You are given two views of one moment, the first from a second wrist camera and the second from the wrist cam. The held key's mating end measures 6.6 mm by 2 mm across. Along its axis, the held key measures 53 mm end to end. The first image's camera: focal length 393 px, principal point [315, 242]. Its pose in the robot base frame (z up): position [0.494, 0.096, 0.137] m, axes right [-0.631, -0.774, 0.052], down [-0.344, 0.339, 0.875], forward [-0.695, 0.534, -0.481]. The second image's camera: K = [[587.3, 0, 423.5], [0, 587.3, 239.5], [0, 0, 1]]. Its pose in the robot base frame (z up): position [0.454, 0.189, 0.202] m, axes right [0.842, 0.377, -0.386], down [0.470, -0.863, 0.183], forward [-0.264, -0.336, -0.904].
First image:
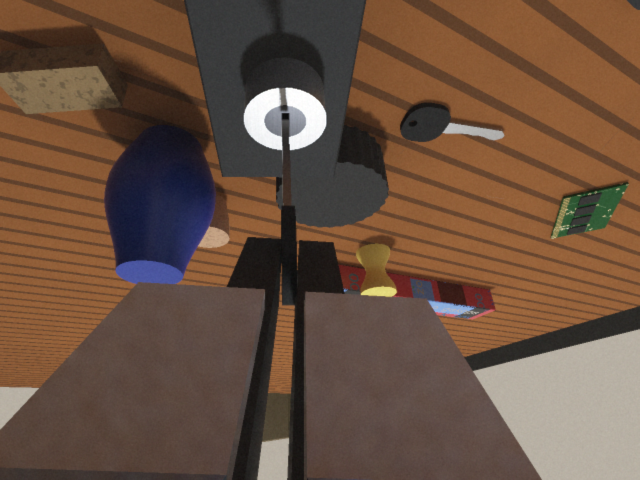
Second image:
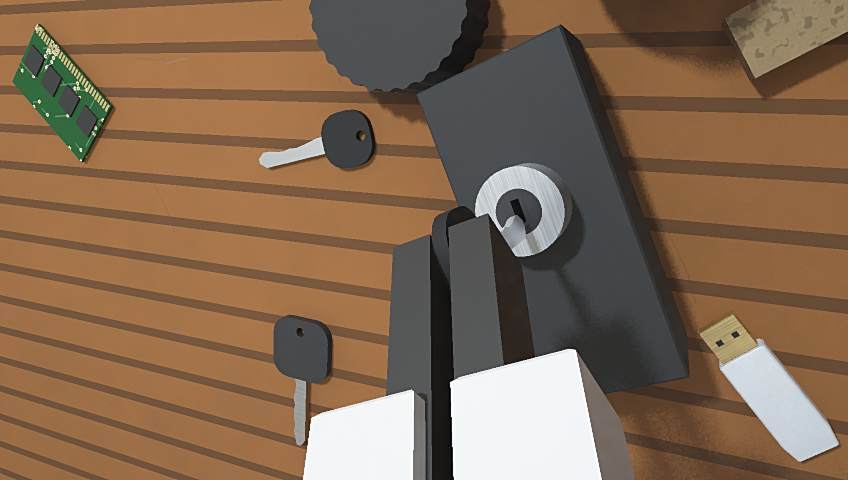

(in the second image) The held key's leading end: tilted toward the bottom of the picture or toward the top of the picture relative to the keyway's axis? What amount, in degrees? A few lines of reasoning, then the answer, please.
Leading end at [520, 225]
50 mm back along its center line: [455, 270]
If it were straight, that would be at [455, 268]
The difference has a component of 1.4 px toward the bottom of the picture
At about 5.28 px/mm, that's 1.4 / 5.28 = 0.3 mm
Its tail end leans asin(0.3 / 50) = 0° that way
Final answer: 0°
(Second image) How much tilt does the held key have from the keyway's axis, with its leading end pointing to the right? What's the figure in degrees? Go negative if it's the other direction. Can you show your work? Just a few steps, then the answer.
Leading end at [520, 225]
50 mm back along its center line: [455, 270]
If it were straight, that would be at [455, 268]
The difference has a component of 0.1 px to the right
At about 5.16 px/mm, that's 0.1 / 5.16 = 0.0 mm
Its tail end leans asin(0.0 / 50) = 0° that way
Final answer: 0
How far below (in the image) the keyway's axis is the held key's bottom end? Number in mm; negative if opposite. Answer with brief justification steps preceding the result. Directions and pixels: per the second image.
Leading end at [520, 225], keyway at [518, 212]
Gap along the axis ≈ 3.4 mm
Pushed straight in, it lands at [523, 223]
Its miss has a component of 10.8 px toward the bottom of the picture
Scale that way ≈ 3.71 px/mm
Offset = 10.8 / 3.71 = 2.9 mm
Final answer: 2.9
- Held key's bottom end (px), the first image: [285, 122]
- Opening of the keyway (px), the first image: [285, 121]
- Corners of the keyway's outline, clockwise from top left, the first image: [281, 112], [289, 112], [289, 130], [281, 130]
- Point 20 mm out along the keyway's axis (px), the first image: [286, 175]
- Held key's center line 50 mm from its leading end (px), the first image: [288, 285]
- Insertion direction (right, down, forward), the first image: [-0.05, -0.88, 0.48]
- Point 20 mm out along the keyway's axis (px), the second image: [498, 223]
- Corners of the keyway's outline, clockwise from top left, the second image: [509, 201], [518, 198], [527, 222], [518, 225]
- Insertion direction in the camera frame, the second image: [0.39, -0.18, 0.90]
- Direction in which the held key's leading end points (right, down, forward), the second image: [0.39, -0.19, 0.90]
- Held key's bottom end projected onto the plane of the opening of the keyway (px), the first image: [284, 113]
